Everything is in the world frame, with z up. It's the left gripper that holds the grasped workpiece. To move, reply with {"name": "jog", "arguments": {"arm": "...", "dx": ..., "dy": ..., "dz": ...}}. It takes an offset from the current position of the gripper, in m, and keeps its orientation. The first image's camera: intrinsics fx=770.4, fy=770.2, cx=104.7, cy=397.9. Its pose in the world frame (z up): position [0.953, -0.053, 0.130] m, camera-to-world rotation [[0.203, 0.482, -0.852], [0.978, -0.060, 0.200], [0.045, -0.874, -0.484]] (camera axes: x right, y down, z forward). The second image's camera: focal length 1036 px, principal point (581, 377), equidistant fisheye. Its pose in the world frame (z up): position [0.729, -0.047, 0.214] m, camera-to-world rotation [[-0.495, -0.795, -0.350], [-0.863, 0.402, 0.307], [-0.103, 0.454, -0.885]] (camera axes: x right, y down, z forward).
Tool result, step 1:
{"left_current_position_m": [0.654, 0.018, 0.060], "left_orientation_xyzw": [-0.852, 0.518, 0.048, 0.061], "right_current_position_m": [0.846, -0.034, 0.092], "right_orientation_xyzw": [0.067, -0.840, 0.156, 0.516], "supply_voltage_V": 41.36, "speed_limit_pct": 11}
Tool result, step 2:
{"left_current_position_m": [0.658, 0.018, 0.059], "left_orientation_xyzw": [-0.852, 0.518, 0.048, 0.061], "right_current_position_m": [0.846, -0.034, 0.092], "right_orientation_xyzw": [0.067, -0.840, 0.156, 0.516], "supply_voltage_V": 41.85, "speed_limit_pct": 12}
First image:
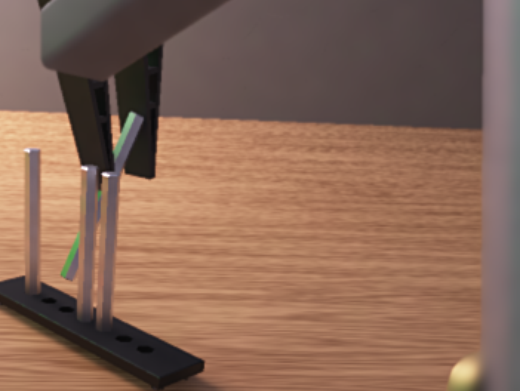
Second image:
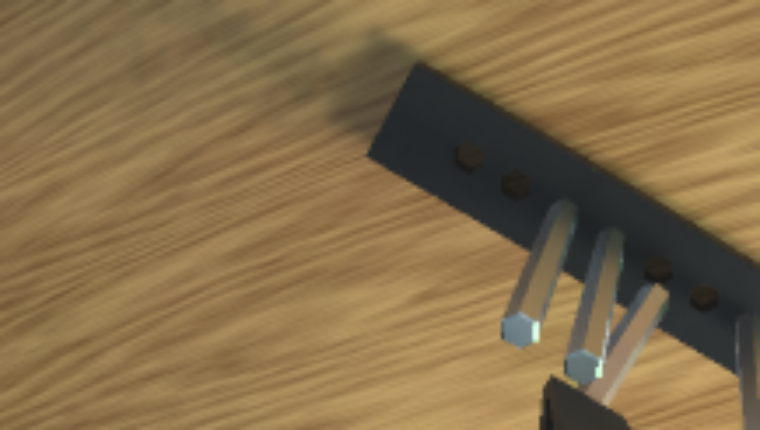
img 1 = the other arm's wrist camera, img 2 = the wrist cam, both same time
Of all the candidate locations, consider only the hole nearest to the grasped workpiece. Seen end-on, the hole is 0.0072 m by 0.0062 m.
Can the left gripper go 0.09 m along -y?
{"name": "jog", "arguments": {"arm": "left", "dx": 0.000, "dy": -0.090, "dz": 0.000}}

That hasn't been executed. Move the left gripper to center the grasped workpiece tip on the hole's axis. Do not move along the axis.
{"name": "jog", "arguments": {"arm": "left", "dx": 0.000, "dy": 0.000, "dz": 0.000}}
